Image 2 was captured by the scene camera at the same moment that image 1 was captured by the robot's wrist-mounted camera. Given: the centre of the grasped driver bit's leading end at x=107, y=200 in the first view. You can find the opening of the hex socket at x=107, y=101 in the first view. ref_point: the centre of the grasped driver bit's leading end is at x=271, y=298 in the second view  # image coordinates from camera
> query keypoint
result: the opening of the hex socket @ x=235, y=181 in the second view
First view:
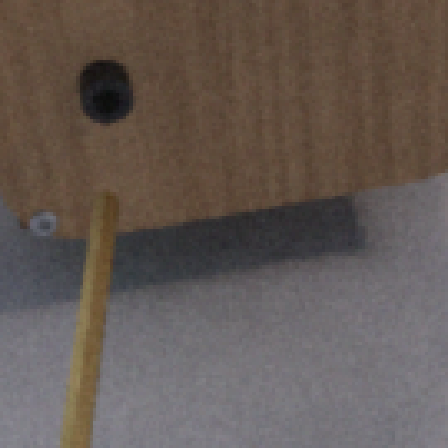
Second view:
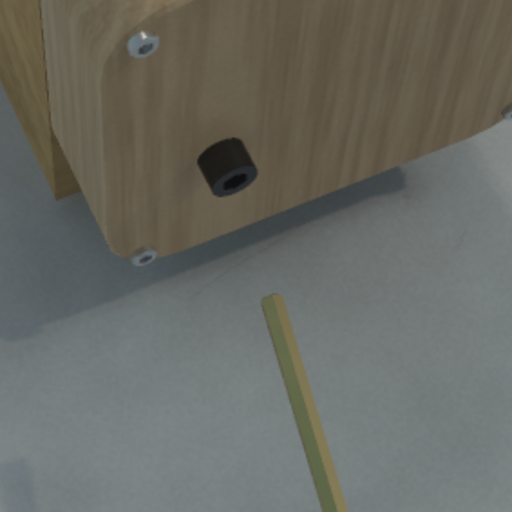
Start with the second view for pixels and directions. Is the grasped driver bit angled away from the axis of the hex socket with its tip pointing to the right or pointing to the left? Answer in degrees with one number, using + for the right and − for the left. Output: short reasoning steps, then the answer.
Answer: Tip at x=271, y=298
30 mm back along its center line: x=331, y=498
If it were straight, that would be at x=369, y=486
The difference has a component of 39.0 px to the left
At about 7.54 px/mm, that's 39.0 / 7.54 = 5.2 mm
Its tail end leans asin(5.2 / 30) = 10° that way, so its tip points to the right
So: 10
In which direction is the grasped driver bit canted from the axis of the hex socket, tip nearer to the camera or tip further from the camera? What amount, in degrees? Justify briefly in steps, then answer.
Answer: If it were straight, the grasped driver bit would be seen about 69° from end-on
It's seen about 66° from end-on
Its tail end leans 69 - 66 = 3° nearer to the camera, so its tip points further from the camera
So: further, 3 degrees
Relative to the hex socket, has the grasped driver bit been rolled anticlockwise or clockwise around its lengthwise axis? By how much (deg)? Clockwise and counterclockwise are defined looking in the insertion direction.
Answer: Unclear from this view: probably between 27 degrees clockwise and 8 degrees anticlockwise. I'd look again from closer, or from another side.
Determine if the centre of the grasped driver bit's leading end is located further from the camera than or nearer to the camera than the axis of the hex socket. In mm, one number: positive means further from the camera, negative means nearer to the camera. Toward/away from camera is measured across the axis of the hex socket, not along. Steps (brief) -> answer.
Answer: The second view: tip at x=271, y=298, hex socket at x=235, y=181
The first view: tip at x=107, y=200, hex socket at x=107, y=101
Let g be the gap along the axis, d the offset away from the second view's camera, and s the offset to the right in the second view
s ≈ -3.2 mm
In the second view it looks 16.9 mm out along the axis: 0.91 g + 0.42 d = 16.9
In the first view it looks 12.5 mm out along the axis: 0.55 g + 0.81 d - 0.21 s = 12.5
Solving: g = 17.2 mm, d = 2.9 mm
So: 2.9
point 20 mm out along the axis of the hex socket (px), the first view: x=123, y=187
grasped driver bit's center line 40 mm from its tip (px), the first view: x=77, y=424
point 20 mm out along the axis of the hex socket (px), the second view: x=296, y=297
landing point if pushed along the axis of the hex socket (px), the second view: x=219, y=199
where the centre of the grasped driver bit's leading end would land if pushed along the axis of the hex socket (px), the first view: x=95, y=126
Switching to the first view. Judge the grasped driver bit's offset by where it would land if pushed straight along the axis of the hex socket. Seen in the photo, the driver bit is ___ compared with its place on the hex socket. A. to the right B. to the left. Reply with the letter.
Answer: B
